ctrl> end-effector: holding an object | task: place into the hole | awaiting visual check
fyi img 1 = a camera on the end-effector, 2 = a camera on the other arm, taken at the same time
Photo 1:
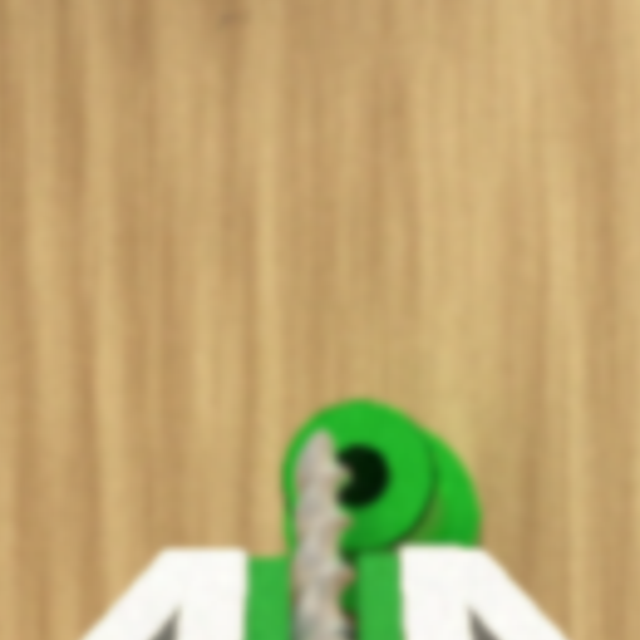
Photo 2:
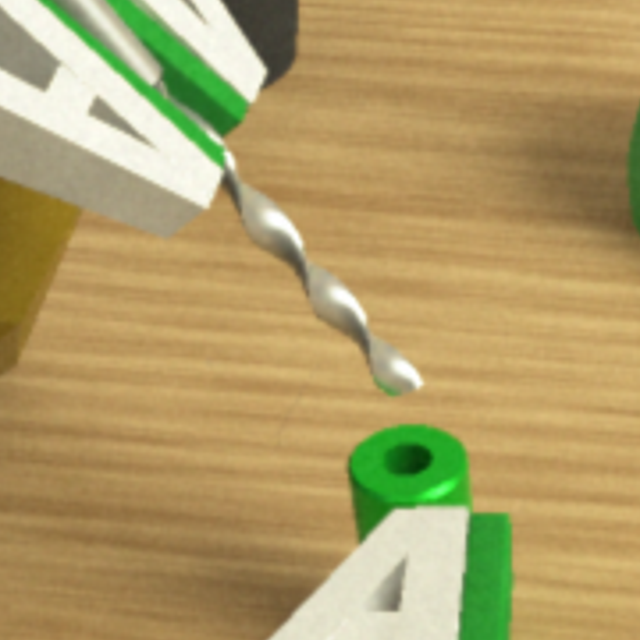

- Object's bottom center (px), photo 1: (323, 456)
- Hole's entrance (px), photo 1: (358, 476)
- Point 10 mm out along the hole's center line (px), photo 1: (341, 446)
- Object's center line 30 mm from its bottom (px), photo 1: (323, 635)
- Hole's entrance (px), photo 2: (407, 459)
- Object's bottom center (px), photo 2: (405, 388)
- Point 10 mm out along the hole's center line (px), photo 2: (395, 366)
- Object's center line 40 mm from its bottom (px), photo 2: (87, 15)
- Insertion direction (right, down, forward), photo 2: [0.02, 0.69, 0.73]
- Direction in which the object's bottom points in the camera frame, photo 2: [0.51, 0.58, 0.64]
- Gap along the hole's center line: 6.5 mm
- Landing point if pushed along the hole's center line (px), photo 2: (412, 448)
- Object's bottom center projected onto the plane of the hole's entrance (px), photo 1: (334, 475)

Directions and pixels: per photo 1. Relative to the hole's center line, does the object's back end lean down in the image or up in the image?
Down

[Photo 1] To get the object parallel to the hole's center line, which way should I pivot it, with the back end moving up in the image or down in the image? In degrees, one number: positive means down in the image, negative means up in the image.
-29

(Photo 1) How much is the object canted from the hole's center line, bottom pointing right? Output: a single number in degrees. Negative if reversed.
-6

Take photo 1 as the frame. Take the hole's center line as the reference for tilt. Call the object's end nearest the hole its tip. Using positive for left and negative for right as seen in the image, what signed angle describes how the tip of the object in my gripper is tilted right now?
6°
